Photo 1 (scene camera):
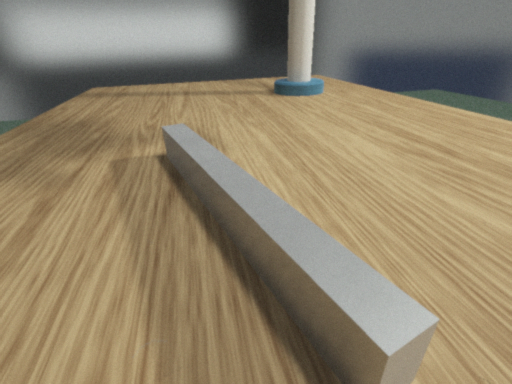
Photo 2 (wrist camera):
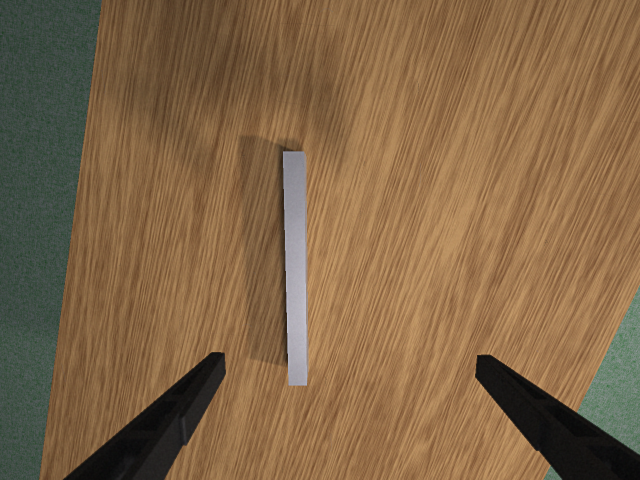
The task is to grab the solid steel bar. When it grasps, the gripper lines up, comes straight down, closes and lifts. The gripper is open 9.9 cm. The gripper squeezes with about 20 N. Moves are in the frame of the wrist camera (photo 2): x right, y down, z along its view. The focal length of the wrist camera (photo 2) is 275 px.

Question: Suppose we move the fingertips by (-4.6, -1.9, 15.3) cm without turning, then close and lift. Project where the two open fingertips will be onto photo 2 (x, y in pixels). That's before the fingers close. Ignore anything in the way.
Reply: (232, 271) and (336, 272)

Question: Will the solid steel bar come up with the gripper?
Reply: Yes
